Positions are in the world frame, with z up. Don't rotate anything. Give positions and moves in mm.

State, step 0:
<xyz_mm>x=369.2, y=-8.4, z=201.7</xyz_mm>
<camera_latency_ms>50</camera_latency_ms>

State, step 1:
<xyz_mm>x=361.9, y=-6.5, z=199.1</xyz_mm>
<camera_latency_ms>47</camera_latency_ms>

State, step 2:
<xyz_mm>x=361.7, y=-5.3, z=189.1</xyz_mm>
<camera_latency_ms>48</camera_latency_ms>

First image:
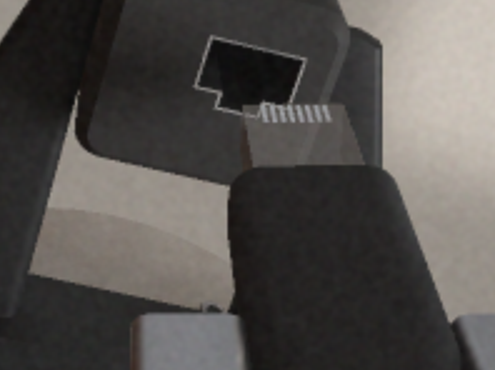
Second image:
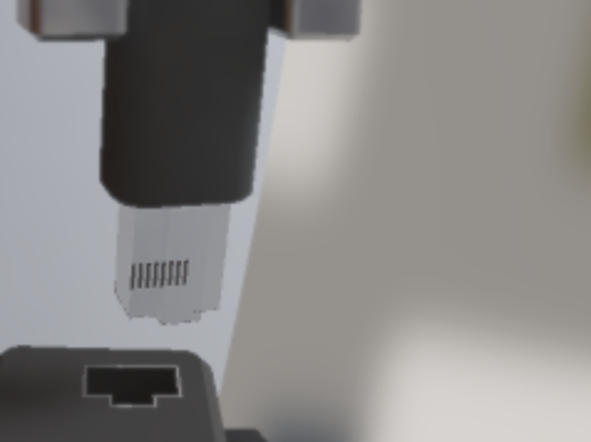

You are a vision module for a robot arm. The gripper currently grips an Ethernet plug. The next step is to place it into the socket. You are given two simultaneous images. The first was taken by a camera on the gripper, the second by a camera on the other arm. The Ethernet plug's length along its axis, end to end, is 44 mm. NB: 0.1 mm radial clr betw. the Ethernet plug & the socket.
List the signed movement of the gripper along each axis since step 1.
x=-0.2, y=1.2, z=-10.0
